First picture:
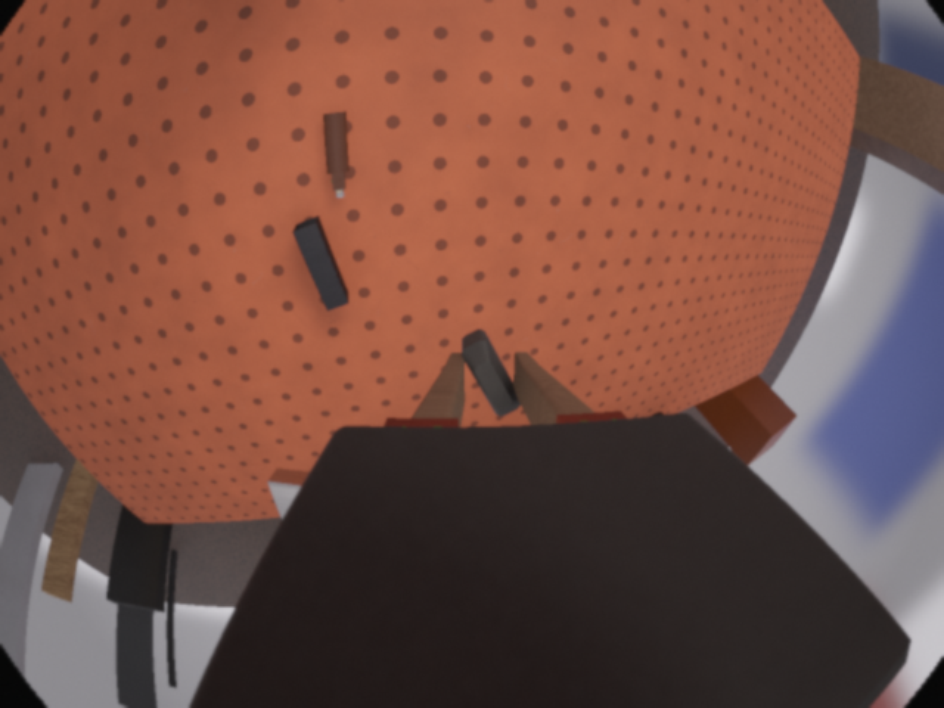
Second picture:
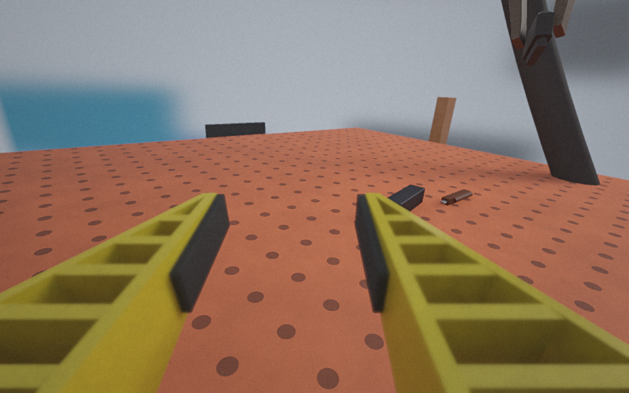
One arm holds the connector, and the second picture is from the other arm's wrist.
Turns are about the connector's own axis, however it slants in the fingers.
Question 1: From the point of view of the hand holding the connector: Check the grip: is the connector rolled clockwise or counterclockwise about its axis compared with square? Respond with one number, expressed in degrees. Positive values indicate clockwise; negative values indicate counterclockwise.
-28
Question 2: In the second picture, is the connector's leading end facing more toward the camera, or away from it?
toward
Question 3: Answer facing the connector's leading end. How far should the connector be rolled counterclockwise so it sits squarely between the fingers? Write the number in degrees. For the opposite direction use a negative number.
+28
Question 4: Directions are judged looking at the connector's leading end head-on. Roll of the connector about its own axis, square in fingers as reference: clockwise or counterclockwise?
clockwise
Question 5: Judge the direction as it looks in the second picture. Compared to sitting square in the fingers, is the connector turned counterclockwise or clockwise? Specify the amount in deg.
clockwise, 28°
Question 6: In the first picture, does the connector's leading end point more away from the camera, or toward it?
away
